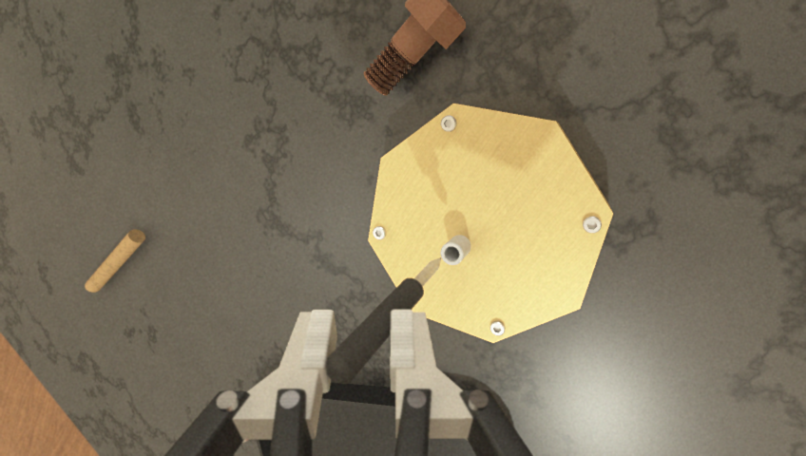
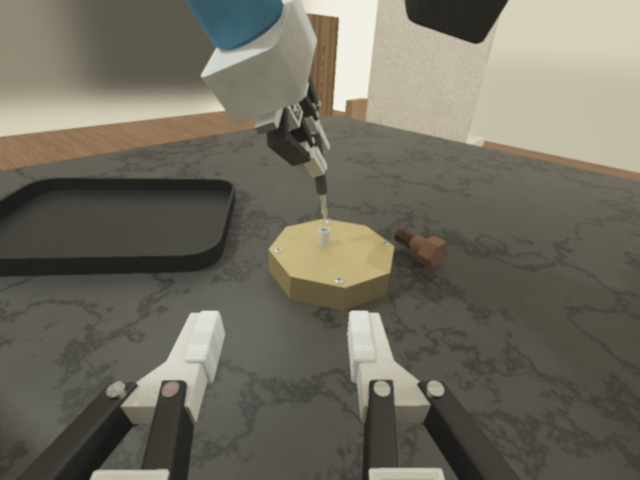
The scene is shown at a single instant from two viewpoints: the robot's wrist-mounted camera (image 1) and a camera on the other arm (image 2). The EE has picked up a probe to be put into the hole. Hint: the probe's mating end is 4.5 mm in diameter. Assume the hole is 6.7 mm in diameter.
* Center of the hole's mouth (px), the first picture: (451, 254)
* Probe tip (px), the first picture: (440, 258)
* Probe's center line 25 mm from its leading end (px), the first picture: (413, 288)
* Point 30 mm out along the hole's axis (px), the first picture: (428, 276)
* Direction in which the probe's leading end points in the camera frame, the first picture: [0.48, -0.38, 0.80]
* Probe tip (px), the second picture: (325, 220)
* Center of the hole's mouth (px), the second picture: (324, 229)
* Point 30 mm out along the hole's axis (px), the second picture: (326, 197)
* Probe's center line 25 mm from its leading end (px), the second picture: (322, 192)
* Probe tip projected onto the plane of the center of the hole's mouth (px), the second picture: (325, 228)
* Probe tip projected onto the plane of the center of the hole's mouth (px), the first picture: (446, 252)
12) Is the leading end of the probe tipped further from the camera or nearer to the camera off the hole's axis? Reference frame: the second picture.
Nearer
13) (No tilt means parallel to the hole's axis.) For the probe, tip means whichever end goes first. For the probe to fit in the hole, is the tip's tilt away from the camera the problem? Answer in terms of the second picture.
No
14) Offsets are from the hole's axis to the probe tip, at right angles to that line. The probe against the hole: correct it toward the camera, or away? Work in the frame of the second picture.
toward the camera
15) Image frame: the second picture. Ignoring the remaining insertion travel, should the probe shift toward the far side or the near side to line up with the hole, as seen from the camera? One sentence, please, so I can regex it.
It should shift toward the near side.
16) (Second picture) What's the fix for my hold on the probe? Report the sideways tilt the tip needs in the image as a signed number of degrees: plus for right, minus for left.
-10°
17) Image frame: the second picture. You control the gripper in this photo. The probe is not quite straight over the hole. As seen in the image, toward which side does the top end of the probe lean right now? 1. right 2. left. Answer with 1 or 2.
2
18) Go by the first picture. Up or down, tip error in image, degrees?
Up 10°
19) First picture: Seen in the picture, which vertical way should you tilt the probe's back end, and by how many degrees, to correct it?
Up, 10°
